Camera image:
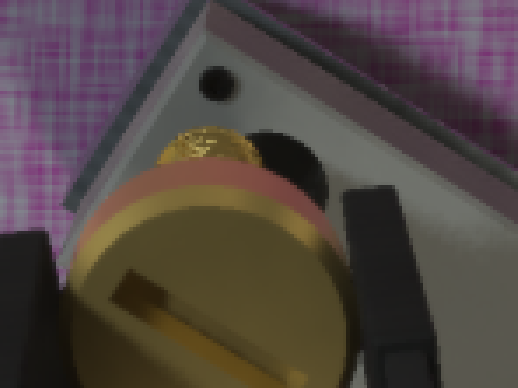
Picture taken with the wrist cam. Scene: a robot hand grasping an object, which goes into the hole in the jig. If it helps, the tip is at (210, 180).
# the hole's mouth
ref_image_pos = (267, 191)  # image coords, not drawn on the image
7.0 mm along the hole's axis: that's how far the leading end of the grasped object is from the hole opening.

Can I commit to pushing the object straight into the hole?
No. Swing the object's back end 2 degrees to the near side, pivoting on its tip. Move the object 7.8 mm right and 3.2 mm to the far side. Then push it straight in.
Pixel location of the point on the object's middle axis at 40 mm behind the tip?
(209, 298)
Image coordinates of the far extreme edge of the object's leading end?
(210, 232)
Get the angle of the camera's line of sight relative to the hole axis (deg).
16 degrees
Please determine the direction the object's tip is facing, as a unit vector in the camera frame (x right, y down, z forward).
[0.05, -0.13, 0.99]
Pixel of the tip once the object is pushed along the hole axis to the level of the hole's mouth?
(212, 167)
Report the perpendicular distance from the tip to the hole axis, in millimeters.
8.5 mm
